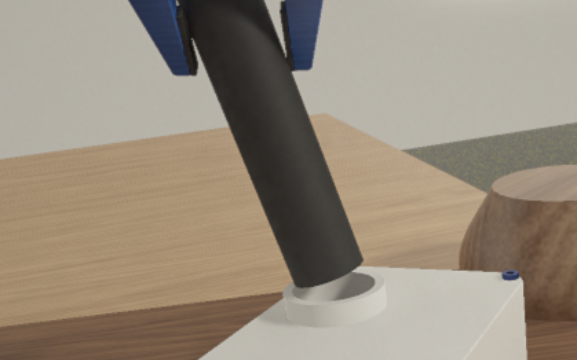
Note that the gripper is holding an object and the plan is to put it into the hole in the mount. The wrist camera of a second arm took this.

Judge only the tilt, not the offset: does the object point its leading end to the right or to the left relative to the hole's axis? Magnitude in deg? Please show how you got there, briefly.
Leading end at [329, 271]
50 mm back along its center line: [274, 135]
If it were straight, that would be at [309, 128]
The difference has a component of 35.9 px to the left
At about 3.07 px/mm, that's 35.9 / 3.07 = 11.7 mm
Its top leans asin(11.7 / 50) = 14° that way, so its leading end points to the right
Answer: right, 14 degrees

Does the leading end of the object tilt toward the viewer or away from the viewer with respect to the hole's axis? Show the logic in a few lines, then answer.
If it were straight, the object would be seen about 72° from end-on
It's seen about 75° from end-on
Its top leans 75 - 72 = 3° away from the viewer, so its leading end points toward the viewer
Answer: toward

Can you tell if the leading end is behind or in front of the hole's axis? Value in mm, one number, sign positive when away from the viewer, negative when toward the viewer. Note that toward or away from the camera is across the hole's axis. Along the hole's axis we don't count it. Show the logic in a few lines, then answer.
Leading end at [329, 271], hole at [333, 286]
Gap along the axis ≈ 5.7 mm
Pushed straight in, it lands at [331, 287]
Its miss has a component of 0.4 px toward the viewer
Scale that way ≈ 0.95 px/mm
Offset = 0.4 / 0.95 = 0.4 mm
Answer: -0.4

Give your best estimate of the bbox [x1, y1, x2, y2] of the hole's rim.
[292, 272, 375, 301]

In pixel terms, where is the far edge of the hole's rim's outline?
[332, 273]
